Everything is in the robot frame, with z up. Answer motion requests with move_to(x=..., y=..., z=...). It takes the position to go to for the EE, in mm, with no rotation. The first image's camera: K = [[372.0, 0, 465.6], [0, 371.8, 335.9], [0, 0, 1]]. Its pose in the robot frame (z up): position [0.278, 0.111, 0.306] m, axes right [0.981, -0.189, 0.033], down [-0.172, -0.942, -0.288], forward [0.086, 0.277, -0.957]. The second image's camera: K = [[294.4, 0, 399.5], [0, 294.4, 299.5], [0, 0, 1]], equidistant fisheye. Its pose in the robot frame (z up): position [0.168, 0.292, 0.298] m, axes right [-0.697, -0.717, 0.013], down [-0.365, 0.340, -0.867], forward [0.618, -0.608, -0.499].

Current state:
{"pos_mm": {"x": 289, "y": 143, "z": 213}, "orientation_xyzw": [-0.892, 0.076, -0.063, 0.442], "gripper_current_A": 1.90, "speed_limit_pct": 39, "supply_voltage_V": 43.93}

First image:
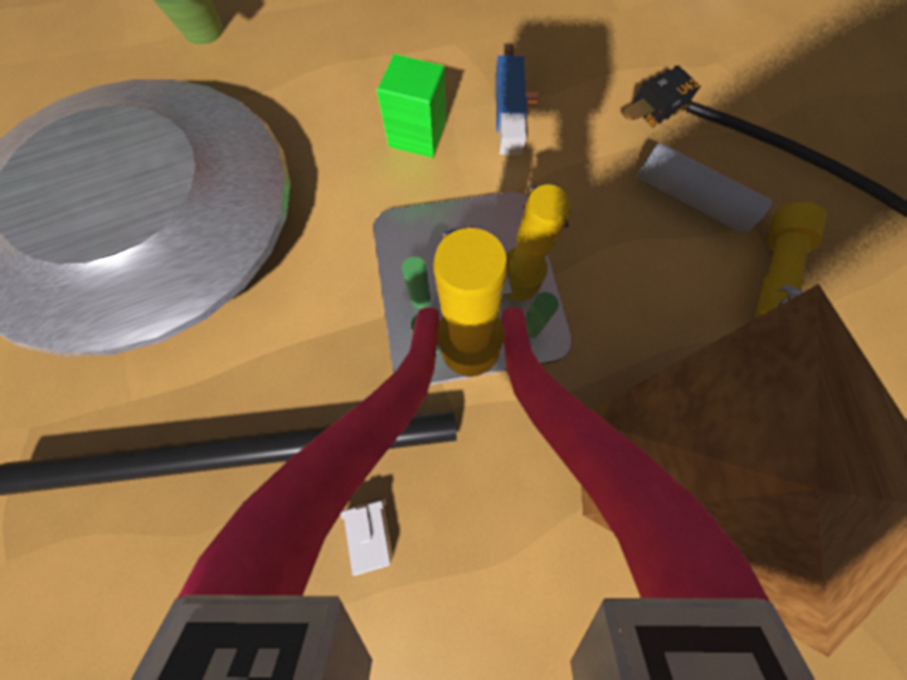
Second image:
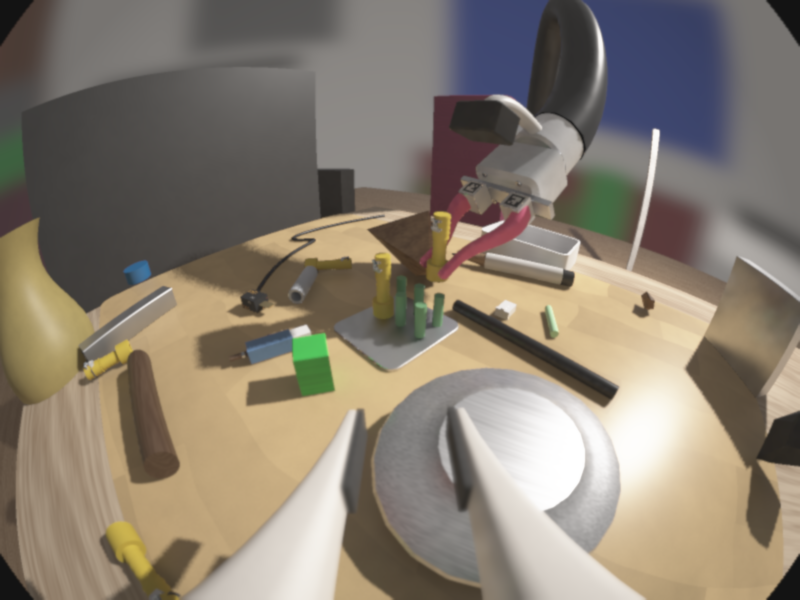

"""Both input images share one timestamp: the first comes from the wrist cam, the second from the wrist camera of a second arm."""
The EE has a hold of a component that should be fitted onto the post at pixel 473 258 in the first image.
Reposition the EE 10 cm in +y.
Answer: move_to(x=289, y=243, z=213)
